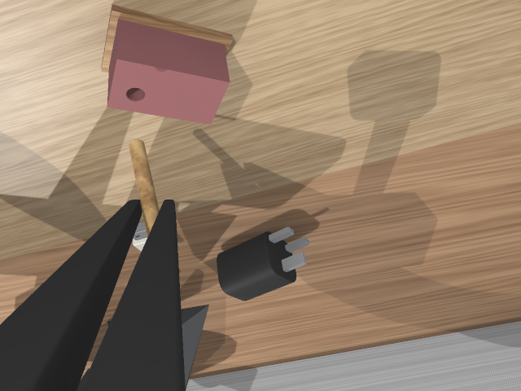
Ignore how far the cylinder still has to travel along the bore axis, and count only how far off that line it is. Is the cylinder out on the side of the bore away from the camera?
Yes
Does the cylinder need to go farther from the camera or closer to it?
Closer to the camera, by 4.6 mm.
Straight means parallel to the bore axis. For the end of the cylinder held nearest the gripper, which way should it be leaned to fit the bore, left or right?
left
